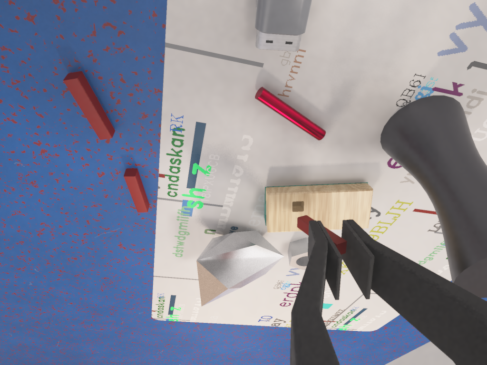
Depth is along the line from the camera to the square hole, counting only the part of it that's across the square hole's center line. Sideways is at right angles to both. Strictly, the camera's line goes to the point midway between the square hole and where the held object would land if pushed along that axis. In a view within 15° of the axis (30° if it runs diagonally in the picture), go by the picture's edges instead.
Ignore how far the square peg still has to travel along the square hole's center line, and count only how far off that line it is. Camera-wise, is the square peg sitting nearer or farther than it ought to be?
farther
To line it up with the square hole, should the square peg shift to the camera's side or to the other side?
the camera's side
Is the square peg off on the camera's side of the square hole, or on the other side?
the other side
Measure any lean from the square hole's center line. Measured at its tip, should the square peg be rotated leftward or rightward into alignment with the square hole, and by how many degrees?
Rightward, 24°
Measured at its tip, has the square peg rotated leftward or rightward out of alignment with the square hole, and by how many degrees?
Leftward, 24°
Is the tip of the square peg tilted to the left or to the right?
The tip is tilted to the left.
